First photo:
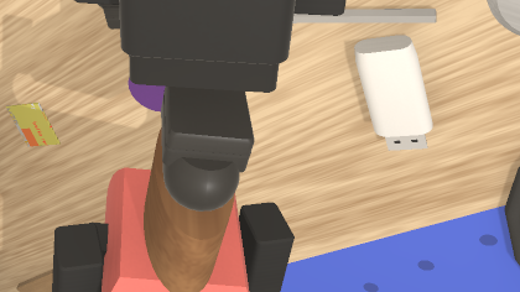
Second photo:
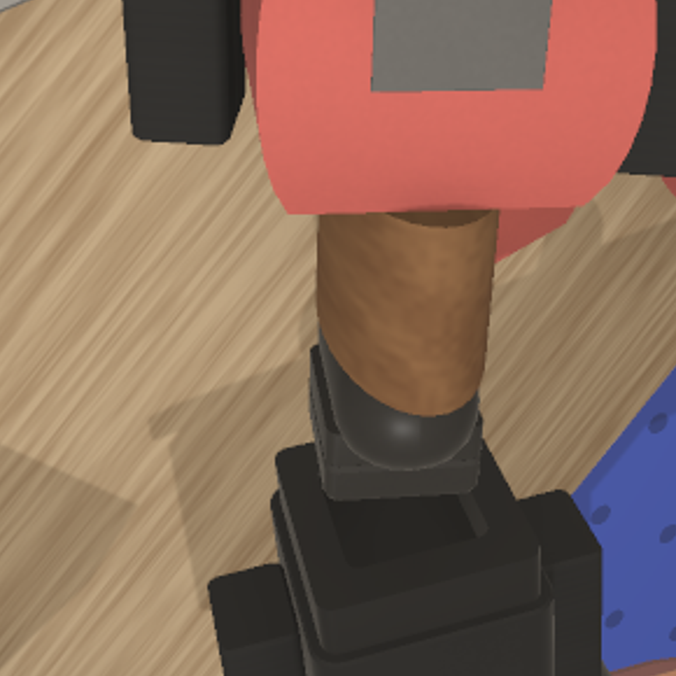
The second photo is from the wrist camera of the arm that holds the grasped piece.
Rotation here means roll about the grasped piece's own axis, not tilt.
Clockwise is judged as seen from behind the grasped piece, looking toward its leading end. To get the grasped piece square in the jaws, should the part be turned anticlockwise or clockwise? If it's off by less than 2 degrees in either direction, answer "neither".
clockwise
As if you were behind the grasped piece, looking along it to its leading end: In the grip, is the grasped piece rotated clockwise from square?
no
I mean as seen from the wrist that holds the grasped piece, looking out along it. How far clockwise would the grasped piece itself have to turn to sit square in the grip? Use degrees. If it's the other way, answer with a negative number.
13
